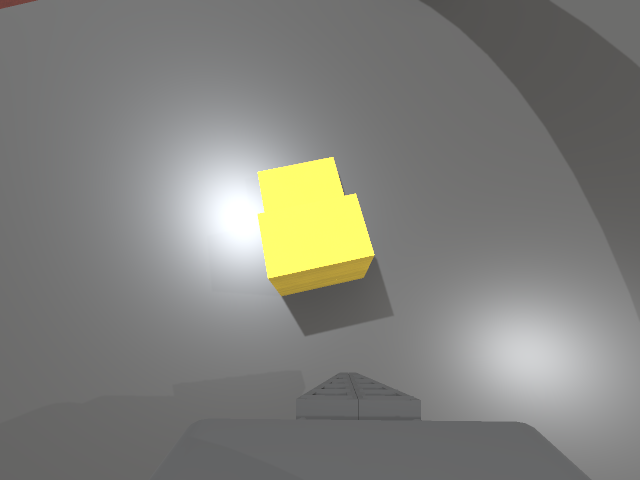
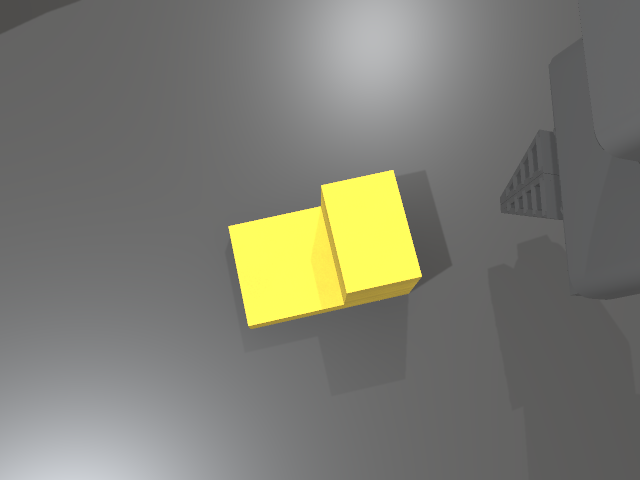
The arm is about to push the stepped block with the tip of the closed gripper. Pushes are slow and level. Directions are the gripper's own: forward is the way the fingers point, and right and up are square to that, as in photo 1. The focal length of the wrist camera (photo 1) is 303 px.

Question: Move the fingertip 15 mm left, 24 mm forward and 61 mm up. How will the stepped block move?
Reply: It slides along with almost no turn.

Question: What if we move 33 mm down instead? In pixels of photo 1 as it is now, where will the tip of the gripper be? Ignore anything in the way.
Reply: (348, 454)

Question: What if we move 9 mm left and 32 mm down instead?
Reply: (328, 452)

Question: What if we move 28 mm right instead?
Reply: (410, 382)
